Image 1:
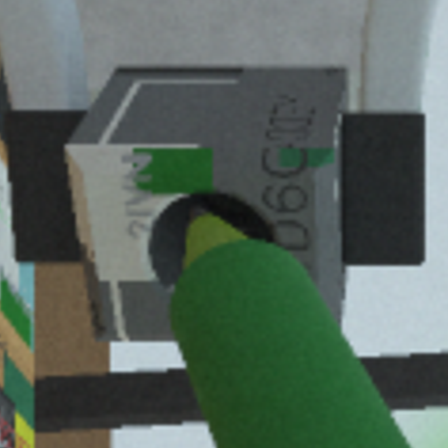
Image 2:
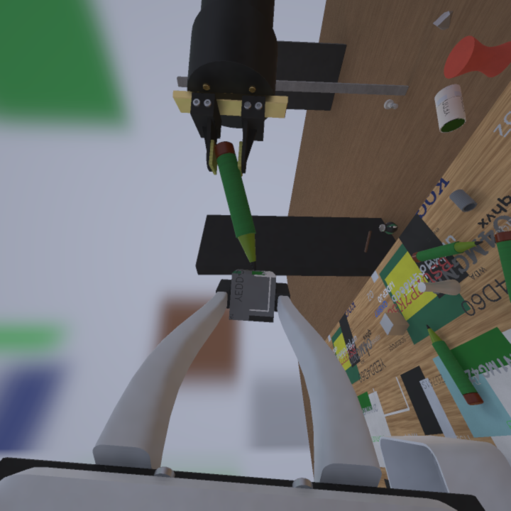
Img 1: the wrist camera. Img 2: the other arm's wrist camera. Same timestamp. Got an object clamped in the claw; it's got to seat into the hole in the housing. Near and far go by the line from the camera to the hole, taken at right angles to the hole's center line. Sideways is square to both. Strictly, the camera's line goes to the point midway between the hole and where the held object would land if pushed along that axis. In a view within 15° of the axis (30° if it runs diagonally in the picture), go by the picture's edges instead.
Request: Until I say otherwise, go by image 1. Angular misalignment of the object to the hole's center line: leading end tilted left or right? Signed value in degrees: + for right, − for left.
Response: -17

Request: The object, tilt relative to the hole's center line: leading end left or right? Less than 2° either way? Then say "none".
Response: left

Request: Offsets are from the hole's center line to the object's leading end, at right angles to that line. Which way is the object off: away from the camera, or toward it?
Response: toward
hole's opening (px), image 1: x=211, y=256
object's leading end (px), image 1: x=196, y=212
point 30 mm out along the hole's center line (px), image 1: x=175, y=371
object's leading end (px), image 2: x=255, y=270
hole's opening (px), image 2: x=253, y=270
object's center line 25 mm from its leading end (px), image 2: x=247, y=239
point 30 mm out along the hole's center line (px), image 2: x=256, y=233
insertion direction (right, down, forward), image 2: [-0.06, 1.00, -0.03]
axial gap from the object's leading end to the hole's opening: 0 mm
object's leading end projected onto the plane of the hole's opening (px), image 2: x=255, y=271
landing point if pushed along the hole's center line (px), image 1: x=197, y=210

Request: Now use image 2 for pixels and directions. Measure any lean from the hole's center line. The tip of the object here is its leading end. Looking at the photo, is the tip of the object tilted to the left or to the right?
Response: To the right.

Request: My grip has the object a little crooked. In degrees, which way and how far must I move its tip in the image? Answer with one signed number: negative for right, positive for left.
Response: 18°

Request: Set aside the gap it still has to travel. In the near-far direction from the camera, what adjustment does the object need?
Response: Move it farther from the camera.

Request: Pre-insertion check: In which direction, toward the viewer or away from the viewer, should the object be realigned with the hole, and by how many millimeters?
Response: Away from the viewer, 6 mm
